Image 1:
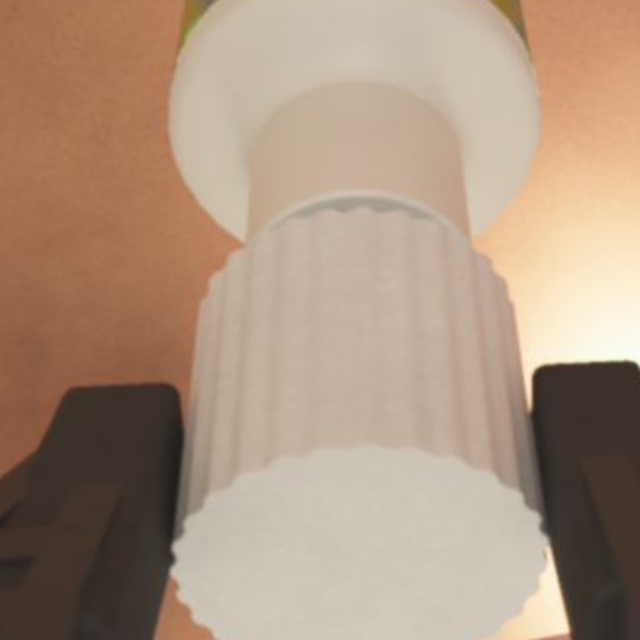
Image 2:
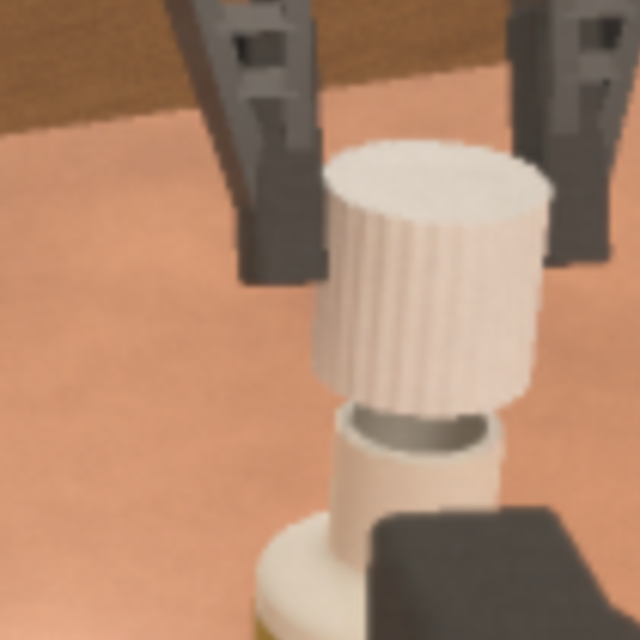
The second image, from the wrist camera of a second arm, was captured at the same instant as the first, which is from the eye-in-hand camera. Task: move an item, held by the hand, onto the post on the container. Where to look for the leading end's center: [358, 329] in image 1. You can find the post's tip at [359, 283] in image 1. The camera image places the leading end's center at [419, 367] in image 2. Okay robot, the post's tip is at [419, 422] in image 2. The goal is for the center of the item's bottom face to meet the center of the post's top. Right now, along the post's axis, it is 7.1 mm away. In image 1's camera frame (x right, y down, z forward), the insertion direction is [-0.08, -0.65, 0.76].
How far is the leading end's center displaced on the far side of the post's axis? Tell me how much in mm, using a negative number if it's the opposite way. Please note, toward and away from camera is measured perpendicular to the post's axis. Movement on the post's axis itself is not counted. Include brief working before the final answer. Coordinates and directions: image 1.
Image 1: leading end at [358, 329], post at [359, 283]
Image 2: leading end at [419, 367], post at [419, 422]
Let g be the gap along the axis, d the offset away from image 1's camera, and s the offset to the right in image 1
s ≈ -0.2 mm
In image 1 it looks 4.0 mm out along the axis: 0.67 g + 0.74 d = 4.0
In image 2 it looks 6.7 mm out along the axis: 0.89 g - 0.43 d + 0.15 s = 6.7
Solving: g = 7.1 mm, d = -1.0 mm
Final answer: -1.0
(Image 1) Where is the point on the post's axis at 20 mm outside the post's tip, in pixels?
[363, 452]
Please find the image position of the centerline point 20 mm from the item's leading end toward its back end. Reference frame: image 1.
[361, 516]
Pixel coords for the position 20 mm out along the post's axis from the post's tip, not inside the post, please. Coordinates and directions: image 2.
[432, 274]
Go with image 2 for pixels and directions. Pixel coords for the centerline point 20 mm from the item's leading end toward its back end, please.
[432, 217]
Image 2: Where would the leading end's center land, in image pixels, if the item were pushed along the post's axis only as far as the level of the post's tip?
[415, 418]
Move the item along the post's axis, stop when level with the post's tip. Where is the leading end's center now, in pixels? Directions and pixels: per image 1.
[357, 274]
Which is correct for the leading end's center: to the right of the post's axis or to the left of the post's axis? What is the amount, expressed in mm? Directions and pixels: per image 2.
left, 0.5 mm
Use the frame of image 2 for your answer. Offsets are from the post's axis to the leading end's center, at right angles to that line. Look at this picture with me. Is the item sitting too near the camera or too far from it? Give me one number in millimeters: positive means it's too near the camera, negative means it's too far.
-0.9 mm
